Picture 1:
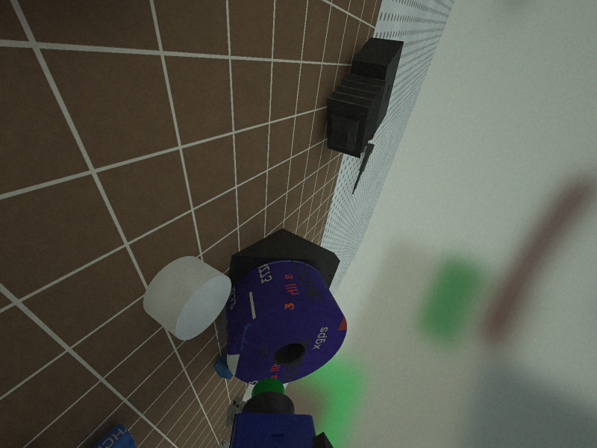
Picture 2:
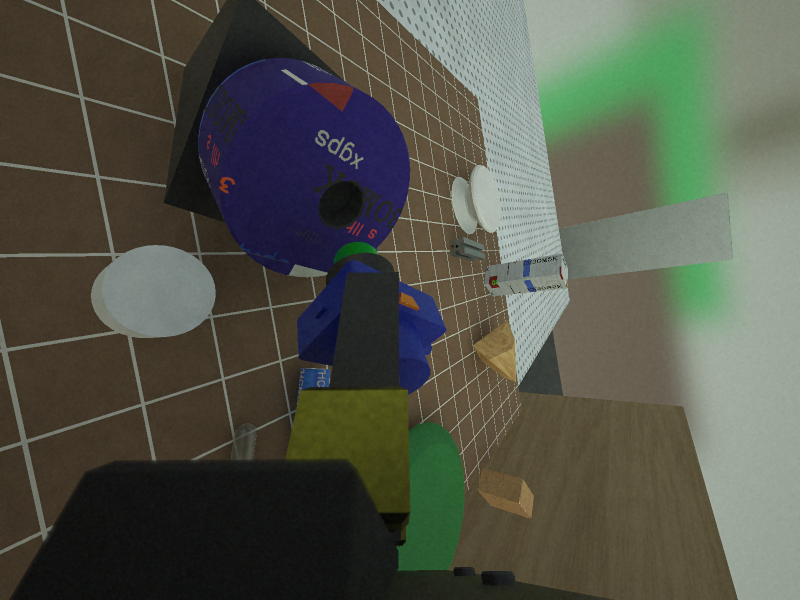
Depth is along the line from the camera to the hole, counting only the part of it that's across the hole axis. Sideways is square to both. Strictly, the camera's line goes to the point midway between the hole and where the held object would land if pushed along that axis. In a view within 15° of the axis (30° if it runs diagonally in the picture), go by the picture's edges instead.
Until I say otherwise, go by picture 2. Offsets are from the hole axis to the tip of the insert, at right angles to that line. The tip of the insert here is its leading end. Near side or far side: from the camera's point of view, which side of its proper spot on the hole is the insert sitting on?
Far side

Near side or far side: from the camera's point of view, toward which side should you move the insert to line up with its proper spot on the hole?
Near side

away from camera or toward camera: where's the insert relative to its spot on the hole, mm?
away from camera, 13 mm

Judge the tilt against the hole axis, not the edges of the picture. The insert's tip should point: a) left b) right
a

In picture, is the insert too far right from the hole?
No

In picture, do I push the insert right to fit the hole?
Yes

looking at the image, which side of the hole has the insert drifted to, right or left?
left
